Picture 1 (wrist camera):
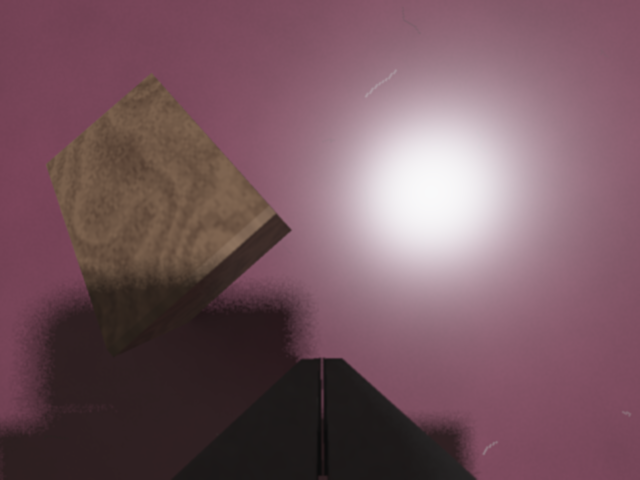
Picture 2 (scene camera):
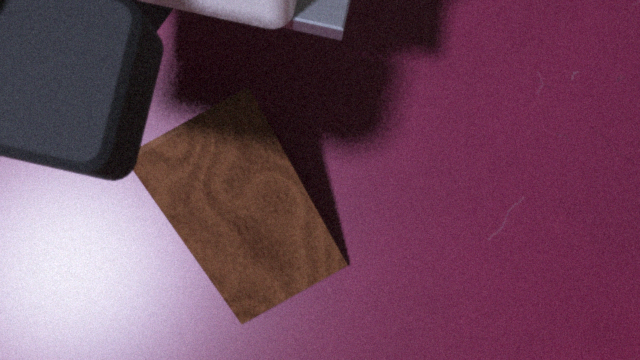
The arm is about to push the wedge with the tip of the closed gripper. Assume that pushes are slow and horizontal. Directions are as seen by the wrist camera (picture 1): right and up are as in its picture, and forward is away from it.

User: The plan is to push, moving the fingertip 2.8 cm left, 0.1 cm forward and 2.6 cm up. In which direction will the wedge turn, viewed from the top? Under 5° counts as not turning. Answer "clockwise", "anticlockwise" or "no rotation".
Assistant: no rotation

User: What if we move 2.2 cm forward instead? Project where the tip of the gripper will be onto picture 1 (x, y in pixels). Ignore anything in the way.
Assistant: [321, 349]
